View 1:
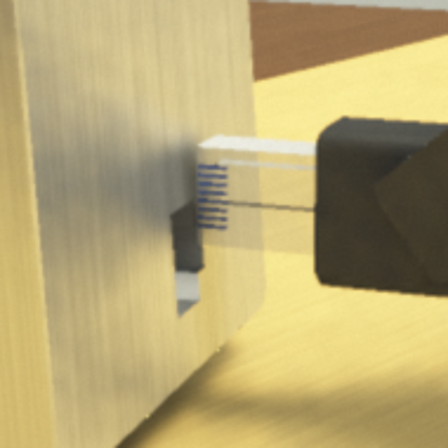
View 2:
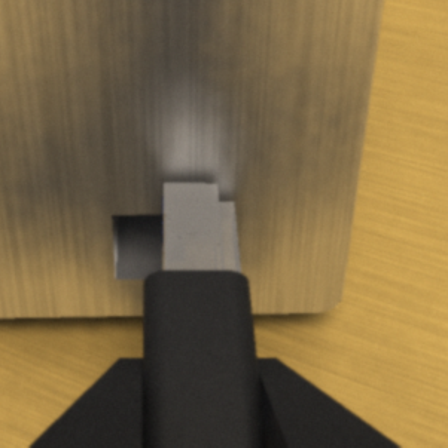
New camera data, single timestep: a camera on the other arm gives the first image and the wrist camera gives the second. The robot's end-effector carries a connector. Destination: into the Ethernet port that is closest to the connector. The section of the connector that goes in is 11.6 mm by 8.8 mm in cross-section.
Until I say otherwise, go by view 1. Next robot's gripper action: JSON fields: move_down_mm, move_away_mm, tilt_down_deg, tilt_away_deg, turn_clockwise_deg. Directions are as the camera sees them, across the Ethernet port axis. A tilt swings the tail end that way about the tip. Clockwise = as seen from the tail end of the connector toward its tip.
{"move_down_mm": 8.0, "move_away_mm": -4.3, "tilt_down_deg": -4, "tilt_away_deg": -1, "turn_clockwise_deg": -1}
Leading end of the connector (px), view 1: (204, 189)
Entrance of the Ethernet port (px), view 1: (185, 258)
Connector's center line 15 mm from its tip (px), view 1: (327, 199)
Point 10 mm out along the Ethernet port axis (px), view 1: (268, 261)
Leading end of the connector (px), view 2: (189, 213)
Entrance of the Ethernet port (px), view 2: (141, 247)
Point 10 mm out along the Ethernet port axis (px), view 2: (140, 311)
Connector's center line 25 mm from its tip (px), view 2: (197, 401)
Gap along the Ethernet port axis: 0.5 mm
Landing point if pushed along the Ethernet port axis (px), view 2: (189, 210)
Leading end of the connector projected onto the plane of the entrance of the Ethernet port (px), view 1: (200, 189)
